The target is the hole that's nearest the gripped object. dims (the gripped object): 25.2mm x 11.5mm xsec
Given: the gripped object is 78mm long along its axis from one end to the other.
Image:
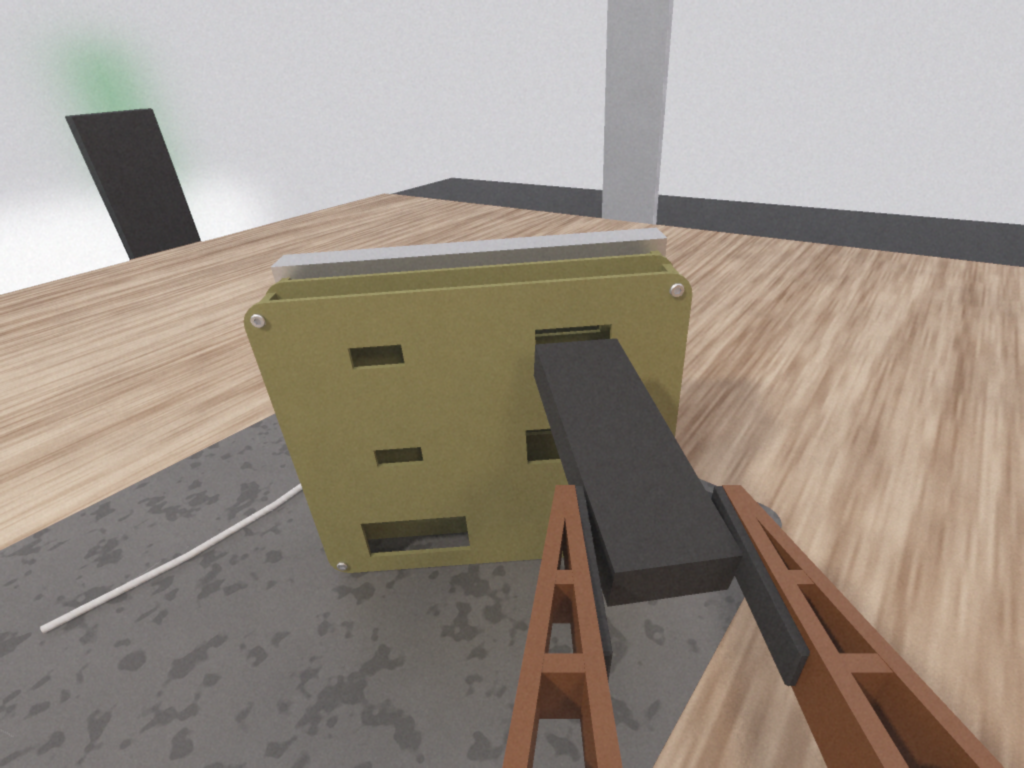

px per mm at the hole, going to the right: 3.0
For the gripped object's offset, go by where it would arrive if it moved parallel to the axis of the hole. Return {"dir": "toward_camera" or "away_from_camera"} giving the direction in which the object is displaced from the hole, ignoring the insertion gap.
{"dir": "toward_camera"}
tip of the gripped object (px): (574, 357)
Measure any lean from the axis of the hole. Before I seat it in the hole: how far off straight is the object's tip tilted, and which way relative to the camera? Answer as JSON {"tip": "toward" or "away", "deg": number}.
{"tip": "toward", "deg": 8}
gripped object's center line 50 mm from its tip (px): (627, 476)
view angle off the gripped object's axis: 37°
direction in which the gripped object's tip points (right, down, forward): [-0.16, -0.61, 0.78]
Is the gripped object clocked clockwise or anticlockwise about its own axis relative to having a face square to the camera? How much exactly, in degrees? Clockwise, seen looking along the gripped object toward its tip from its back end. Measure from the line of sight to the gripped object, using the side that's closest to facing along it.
clockwise, 24°
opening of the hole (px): (573, 342)
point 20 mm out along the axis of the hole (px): (582, 372)
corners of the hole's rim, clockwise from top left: (534, 329), (611, 324), (610, 355), (536, 361)
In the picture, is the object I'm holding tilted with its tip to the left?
Yes
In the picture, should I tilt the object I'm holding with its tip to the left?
No
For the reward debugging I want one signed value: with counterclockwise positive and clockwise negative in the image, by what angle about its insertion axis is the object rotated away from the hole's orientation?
-4°
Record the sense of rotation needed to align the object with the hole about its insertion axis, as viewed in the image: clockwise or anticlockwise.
anticlockwise
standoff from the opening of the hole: 16 mm
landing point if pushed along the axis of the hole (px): (567, 334)
